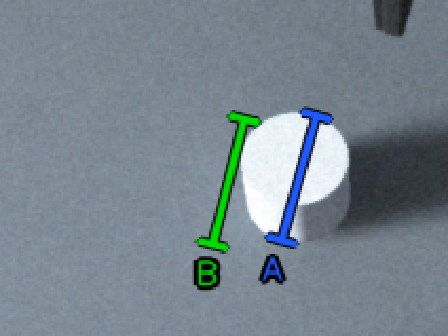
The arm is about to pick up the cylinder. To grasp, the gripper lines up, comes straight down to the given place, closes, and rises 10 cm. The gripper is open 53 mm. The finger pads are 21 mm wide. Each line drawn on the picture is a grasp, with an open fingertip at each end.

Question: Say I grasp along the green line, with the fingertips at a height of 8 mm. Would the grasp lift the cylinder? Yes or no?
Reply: No
